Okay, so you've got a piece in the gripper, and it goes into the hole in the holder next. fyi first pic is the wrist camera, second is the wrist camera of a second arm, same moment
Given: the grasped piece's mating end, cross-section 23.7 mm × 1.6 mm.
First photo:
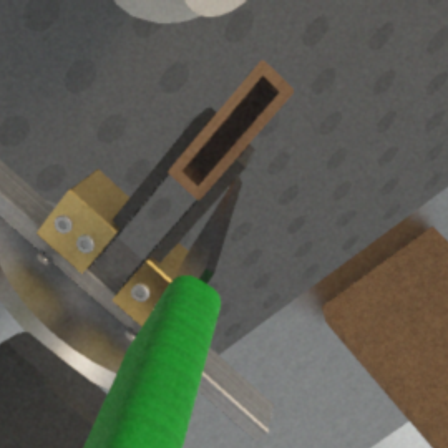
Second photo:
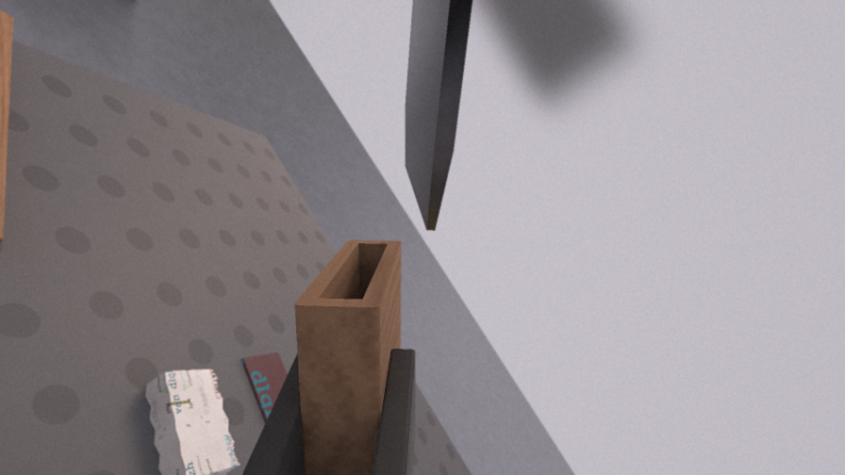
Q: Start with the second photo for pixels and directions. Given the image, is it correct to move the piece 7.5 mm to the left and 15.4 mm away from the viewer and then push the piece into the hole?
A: No. Tilt the piece's tail end 3.4 deg to the left and 12.6 deg away from the viewer, pivoting on its tip. Turn it 10.2 deg clockwise, as seen from its tail end. Then make that move, and guide it straight in.
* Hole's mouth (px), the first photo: (229, 132)
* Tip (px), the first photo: (213, 214)
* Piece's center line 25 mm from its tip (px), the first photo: (198, 257)
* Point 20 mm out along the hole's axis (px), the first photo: (226, 135)
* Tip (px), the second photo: (417, 192)
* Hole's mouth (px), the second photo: (360, 265)
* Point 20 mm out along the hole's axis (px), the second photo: (357, 133)
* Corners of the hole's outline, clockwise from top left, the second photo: (358, 243), (387, 243), (362, 299), (318, 298)
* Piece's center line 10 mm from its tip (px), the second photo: (425, 101)
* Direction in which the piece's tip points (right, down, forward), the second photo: [-0.09, 0.90, 0.43]
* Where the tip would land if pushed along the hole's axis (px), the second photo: (415, 302)
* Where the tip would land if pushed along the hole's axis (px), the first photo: (216, 207)
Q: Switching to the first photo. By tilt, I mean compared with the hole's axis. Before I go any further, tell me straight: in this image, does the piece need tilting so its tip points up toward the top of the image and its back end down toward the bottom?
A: No
